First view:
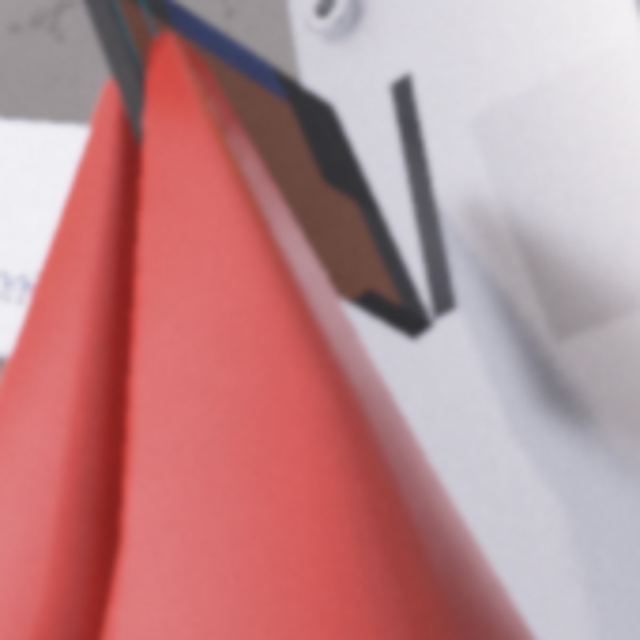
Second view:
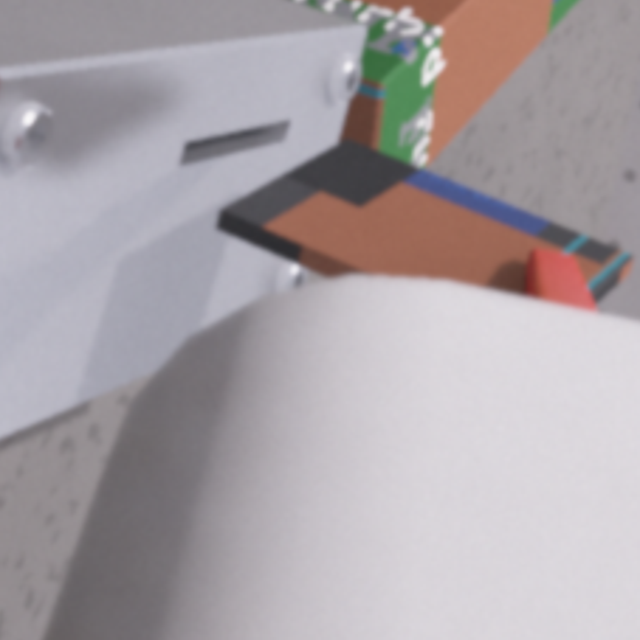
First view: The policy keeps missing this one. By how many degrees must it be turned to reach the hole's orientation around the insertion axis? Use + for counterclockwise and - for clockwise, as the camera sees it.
-11°
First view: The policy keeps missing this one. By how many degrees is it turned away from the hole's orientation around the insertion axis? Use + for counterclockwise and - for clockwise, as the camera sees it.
11°
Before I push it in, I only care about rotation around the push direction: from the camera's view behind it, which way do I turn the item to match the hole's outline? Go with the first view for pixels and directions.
Clockwise
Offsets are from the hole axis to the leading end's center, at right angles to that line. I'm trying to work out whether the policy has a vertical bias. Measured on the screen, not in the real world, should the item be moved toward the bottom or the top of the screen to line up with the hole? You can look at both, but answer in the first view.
Top
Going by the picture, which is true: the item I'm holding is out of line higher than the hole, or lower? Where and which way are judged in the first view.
lower
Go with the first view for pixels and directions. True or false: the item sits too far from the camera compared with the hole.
False
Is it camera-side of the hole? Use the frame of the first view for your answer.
Yes.
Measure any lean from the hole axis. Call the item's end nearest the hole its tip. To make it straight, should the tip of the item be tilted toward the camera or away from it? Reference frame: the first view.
The tip should be tilted 4° toward the camera.
